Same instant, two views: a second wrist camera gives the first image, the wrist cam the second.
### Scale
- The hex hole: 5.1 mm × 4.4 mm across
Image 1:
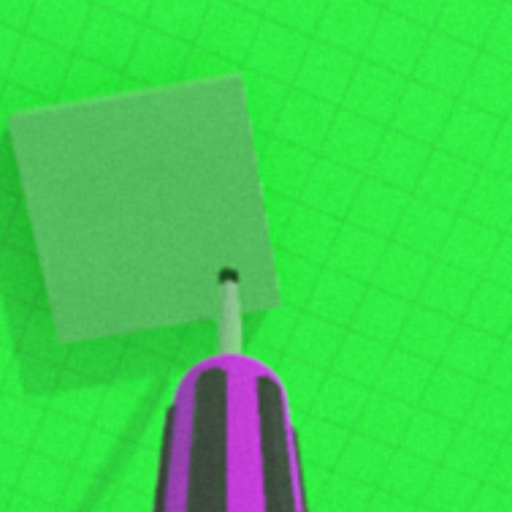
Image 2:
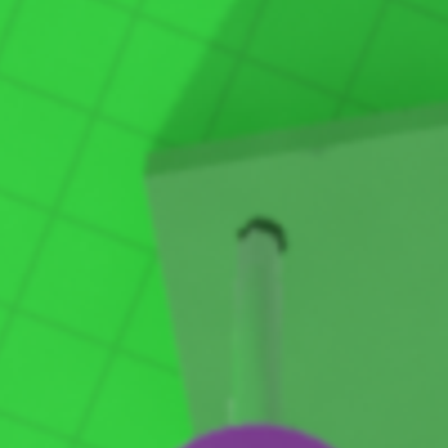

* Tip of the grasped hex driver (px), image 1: [229, 290]
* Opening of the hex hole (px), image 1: [227, 278]
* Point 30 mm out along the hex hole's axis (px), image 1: [226, 328]
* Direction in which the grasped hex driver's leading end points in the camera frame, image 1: [-0.01, -0.25, 0.97]
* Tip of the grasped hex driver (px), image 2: [258, 248]
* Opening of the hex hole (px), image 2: [262, 240]
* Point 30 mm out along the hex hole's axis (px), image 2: [265, 346]
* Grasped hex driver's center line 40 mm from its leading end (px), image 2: [257, 415]
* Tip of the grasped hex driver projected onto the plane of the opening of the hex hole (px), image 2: [258, 232]
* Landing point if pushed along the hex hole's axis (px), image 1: [229, 282]
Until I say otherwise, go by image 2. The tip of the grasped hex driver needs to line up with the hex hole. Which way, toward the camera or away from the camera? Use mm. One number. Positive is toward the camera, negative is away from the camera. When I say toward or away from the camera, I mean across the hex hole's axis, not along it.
-0.9
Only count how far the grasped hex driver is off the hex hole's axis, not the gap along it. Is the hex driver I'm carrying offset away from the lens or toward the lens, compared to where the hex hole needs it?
It's offset toward the lens.
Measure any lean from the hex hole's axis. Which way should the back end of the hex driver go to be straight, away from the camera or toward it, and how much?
Toward the camera, 2 degrees.
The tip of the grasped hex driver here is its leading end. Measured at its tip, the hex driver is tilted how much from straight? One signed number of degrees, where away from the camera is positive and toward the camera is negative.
-2°
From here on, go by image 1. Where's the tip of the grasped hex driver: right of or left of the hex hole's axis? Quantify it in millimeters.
Right, 0.4 mm
